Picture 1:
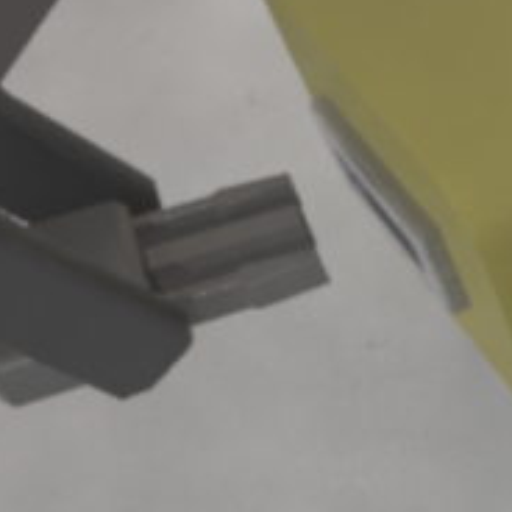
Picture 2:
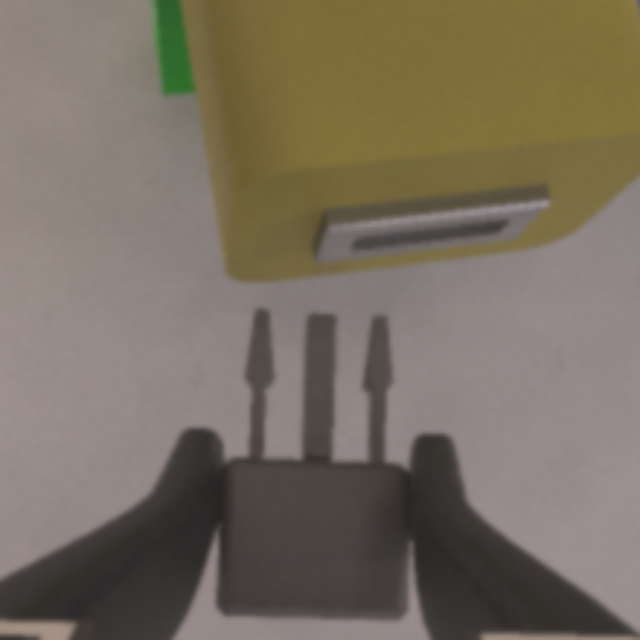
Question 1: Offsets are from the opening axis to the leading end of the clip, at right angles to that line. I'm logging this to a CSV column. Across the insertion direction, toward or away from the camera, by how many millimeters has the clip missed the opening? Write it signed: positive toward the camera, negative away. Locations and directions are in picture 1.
-14.8

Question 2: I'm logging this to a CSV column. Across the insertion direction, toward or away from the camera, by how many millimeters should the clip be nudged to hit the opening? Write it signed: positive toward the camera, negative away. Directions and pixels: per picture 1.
14.8

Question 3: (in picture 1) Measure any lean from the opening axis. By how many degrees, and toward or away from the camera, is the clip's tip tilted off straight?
7 degrees, toward the camera.

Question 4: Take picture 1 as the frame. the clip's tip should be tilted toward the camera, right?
no

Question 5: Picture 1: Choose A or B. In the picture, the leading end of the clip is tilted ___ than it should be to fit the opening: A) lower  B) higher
A

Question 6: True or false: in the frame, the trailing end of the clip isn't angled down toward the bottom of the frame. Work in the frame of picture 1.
True

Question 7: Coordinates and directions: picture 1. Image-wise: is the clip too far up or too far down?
Too far up
